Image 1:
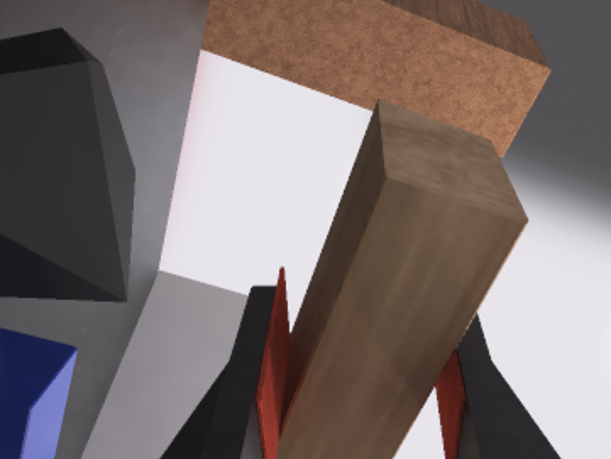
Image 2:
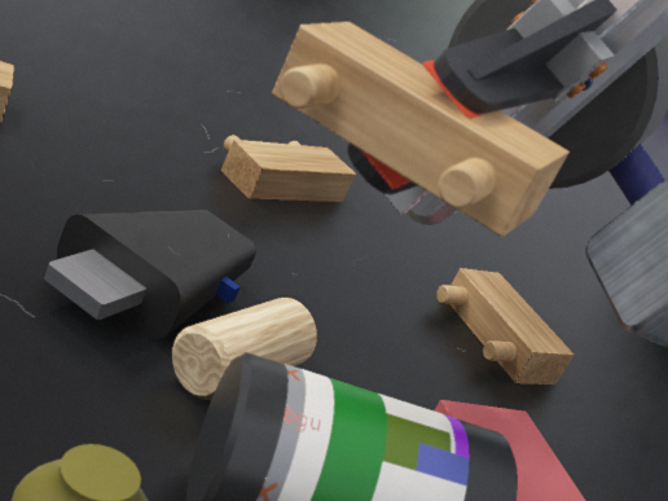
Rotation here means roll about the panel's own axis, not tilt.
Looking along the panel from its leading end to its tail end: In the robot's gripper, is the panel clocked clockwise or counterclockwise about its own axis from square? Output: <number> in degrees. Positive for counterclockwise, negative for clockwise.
20
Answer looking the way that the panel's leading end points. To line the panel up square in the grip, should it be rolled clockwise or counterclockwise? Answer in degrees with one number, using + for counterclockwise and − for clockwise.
20
